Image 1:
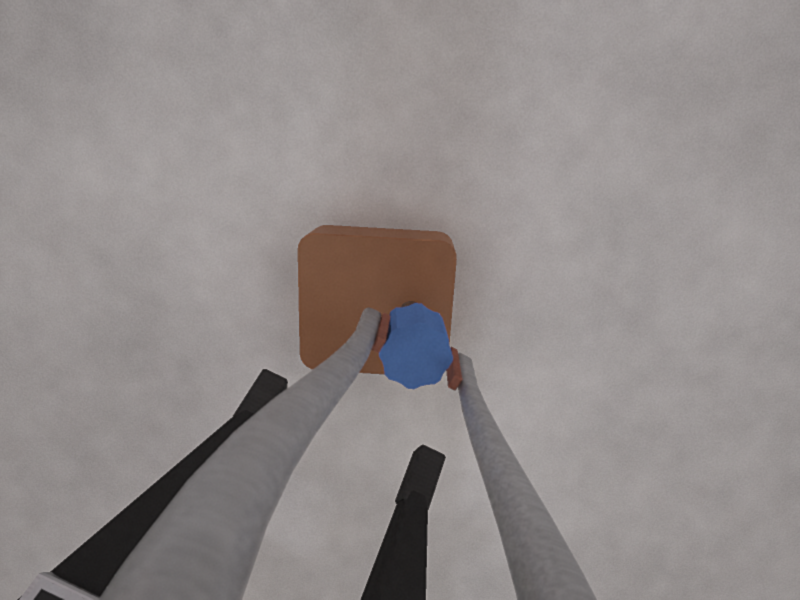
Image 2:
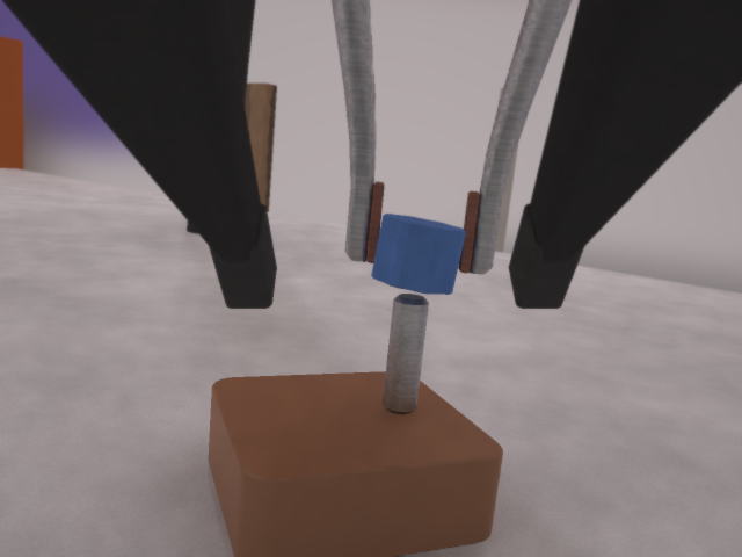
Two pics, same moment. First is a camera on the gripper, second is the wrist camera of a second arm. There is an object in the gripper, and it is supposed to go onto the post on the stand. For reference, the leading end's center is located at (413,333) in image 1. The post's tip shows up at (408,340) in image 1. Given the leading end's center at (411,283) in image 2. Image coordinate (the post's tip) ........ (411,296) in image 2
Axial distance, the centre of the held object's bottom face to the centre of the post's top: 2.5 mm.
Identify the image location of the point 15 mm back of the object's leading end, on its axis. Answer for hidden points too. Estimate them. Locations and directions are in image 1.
(416,356)
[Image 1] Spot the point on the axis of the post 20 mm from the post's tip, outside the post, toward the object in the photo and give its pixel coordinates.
(406,368)
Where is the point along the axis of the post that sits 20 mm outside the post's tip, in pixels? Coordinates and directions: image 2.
(421,214)
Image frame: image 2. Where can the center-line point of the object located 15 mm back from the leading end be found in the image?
(424,224)
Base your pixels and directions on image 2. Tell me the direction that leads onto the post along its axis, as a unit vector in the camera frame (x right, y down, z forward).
[-0.10, 0.98, 0.19]
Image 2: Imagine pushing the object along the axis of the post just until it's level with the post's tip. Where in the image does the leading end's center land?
(410,293)
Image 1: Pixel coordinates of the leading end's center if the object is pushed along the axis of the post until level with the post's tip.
(413,330)
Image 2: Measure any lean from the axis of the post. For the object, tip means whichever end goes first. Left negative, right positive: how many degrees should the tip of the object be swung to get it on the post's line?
5°
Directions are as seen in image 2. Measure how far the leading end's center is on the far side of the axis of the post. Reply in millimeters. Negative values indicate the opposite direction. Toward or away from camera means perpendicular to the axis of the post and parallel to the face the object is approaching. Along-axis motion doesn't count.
+3.8
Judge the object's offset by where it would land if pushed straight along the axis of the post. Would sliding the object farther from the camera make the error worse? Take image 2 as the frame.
Yes
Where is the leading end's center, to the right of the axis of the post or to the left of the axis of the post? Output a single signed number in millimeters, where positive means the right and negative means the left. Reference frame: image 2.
-0.3
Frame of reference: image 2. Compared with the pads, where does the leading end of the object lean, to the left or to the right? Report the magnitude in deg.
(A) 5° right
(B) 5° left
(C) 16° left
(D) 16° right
B
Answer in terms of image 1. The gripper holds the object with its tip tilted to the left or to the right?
The tip is tilted to the left.
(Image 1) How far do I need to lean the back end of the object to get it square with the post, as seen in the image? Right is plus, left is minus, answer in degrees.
-5°
